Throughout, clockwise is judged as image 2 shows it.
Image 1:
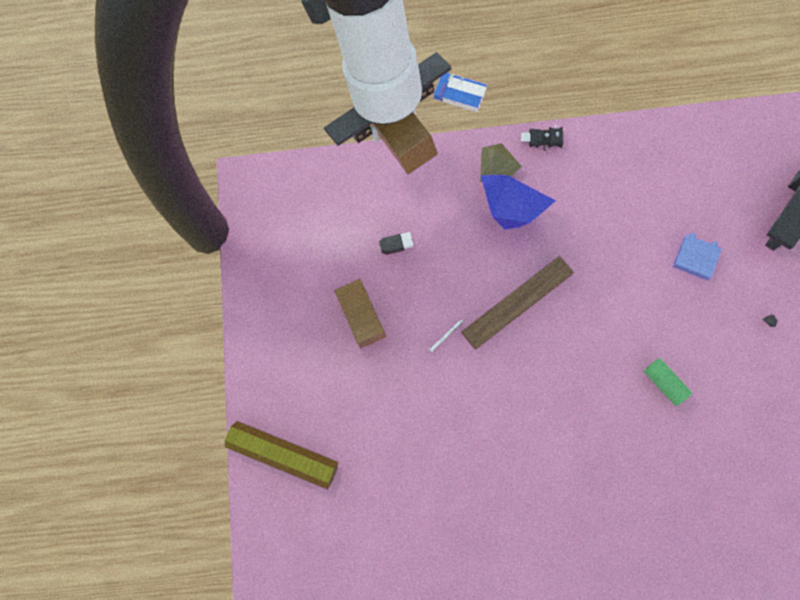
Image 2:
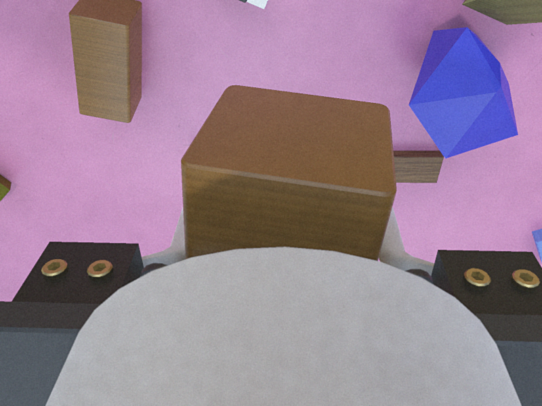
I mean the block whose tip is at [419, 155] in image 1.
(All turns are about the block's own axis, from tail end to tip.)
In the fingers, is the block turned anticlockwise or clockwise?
clockwise
